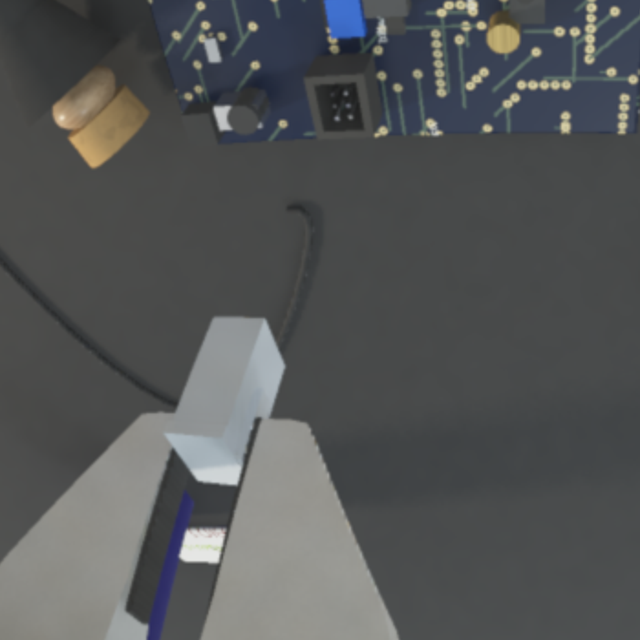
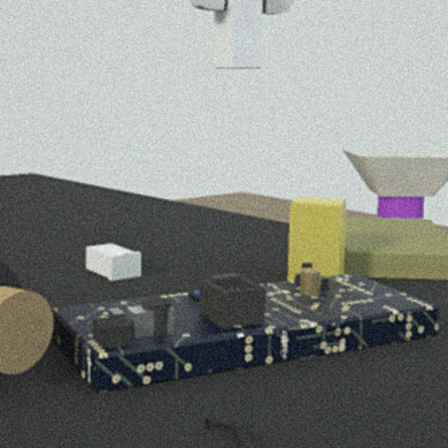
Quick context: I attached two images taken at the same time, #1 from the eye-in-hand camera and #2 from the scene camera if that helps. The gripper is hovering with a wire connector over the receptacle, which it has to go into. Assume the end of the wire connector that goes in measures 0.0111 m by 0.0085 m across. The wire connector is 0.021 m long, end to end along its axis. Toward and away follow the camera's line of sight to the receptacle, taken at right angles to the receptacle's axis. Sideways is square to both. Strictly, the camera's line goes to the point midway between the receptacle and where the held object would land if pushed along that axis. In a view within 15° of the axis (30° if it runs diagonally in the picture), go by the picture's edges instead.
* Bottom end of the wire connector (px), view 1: (250, 340)
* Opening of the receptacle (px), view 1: (339, 107)
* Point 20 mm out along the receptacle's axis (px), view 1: (315, 164)
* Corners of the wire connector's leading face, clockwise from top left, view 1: (214, 315), (265, 316), (285, 364), (237, 362)
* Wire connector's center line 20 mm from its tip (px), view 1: (212, 452)
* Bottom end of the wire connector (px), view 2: (237, 68)
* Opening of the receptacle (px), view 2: (232, 283)
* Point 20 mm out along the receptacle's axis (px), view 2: (233, 212)
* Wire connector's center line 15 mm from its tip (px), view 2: (237, 11)
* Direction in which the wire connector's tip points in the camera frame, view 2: [-0.01, 0.99, 0.10]
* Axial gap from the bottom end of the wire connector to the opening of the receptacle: 59.5 mm
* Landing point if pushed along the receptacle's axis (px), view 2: (232, 287)
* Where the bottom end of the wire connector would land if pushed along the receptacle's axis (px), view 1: (333, 123)
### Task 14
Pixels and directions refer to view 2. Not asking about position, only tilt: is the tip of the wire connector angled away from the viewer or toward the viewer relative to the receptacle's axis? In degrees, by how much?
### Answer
Away, 1 deg
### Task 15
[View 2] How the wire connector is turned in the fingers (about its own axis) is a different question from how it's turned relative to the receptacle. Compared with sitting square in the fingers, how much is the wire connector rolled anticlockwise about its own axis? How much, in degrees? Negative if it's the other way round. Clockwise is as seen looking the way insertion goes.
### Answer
0
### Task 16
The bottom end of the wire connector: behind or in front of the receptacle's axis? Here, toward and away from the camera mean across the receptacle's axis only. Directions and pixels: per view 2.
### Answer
In front
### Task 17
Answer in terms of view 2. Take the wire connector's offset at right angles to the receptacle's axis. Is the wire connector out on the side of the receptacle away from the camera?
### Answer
No
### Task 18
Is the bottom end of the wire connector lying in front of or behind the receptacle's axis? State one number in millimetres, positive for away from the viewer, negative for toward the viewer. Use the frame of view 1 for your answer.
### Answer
4.3
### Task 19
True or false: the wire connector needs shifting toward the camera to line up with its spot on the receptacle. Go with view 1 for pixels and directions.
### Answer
True
